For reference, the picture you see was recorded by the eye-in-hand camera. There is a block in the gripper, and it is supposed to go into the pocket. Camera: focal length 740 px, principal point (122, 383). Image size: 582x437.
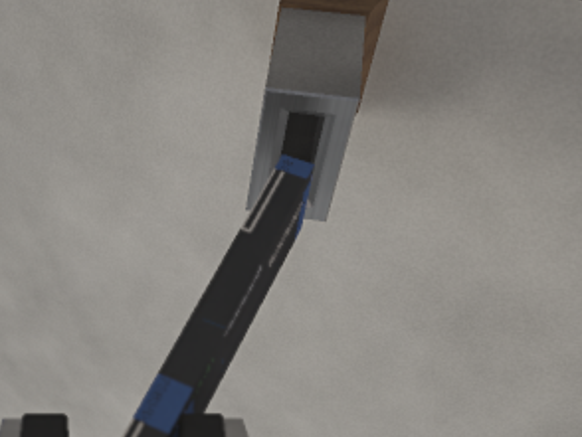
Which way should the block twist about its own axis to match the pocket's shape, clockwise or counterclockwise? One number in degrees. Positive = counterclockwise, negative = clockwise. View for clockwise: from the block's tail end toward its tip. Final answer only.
-1
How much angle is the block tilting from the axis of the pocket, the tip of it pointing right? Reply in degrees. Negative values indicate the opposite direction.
16
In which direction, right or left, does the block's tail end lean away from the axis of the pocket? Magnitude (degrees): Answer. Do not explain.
16° left
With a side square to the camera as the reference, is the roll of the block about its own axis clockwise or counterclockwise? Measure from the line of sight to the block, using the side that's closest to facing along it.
Counterclockwise
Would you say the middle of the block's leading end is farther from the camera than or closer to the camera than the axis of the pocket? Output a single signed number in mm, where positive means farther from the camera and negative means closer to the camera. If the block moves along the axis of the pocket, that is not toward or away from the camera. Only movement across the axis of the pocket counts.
-0.1
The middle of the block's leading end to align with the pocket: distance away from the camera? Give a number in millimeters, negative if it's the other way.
0.1
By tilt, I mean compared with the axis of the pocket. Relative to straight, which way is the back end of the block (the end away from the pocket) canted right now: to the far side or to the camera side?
Far side
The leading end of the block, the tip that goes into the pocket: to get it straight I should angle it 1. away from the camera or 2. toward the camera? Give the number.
1
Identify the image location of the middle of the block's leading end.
(292, 192)
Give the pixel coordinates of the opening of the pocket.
(297, 160)
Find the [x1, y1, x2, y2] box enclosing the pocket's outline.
[273, 117, 324, 200]
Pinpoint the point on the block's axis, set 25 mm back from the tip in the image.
(233, 300)
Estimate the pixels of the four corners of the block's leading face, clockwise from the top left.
(282, 153), (315, 163), (301, 228), (273, 218)
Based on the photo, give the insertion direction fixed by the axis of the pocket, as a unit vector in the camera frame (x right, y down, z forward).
[0.23, -0.78, 0.58]
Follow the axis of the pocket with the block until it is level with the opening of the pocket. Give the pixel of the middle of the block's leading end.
(297, 160)
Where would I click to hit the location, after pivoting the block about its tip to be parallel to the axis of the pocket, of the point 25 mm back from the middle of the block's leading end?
(278, 293)
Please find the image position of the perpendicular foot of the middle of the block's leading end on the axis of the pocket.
(292, 193)
